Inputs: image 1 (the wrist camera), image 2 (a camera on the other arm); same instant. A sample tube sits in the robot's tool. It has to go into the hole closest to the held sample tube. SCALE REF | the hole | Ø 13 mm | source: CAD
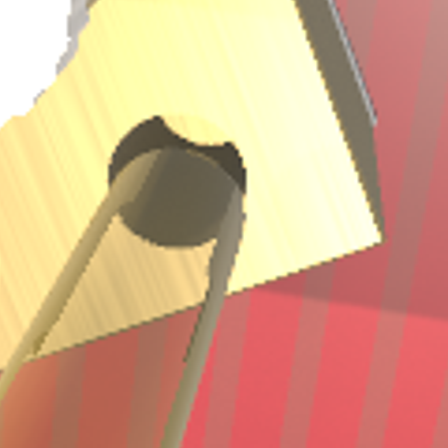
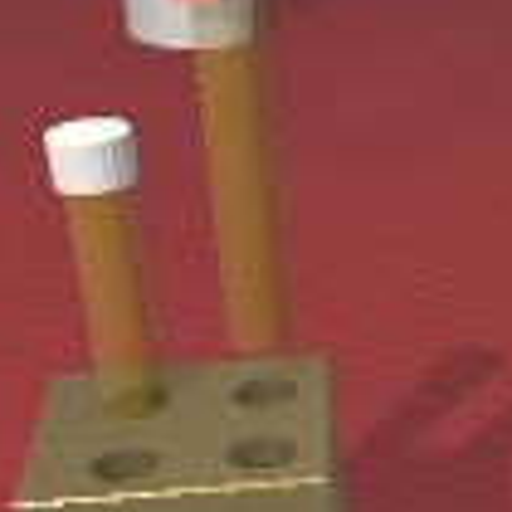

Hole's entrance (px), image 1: (176, 181)
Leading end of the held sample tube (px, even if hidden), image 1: (176, 212)
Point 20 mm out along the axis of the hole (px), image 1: (155, 242)
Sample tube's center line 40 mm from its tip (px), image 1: (93, 404)
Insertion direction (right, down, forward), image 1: [0.04, -0.19, 0.98]
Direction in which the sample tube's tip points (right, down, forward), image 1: [0.08, -0.24, 0.97]
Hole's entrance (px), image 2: (265, 392)
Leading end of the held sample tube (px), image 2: (261, 341)
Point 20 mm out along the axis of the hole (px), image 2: (253, 297)
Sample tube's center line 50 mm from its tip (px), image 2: (234, 86)
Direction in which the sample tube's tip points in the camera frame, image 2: [0.03, 0.80, 0.60]
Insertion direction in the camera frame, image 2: [0.06, 0.83, 0.56]
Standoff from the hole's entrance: 10.5 mm
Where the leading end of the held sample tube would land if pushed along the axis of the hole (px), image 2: (267, 390)
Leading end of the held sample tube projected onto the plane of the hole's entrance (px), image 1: (186, 182)
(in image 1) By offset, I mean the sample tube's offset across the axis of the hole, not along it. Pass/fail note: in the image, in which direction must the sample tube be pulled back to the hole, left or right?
Left
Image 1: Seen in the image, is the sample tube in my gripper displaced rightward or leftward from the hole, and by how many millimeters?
Rightward, 0.9 mm
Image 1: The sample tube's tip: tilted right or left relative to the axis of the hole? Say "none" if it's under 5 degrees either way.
none
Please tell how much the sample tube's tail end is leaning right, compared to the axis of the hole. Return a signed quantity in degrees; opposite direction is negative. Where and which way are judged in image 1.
-1.6
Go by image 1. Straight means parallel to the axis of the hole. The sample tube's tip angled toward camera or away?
toward
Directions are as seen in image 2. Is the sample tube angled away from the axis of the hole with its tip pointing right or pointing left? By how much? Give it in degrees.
Left, 1.3 degrees
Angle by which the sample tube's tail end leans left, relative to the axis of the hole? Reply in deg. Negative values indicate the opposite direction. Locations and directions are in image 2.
-1.3
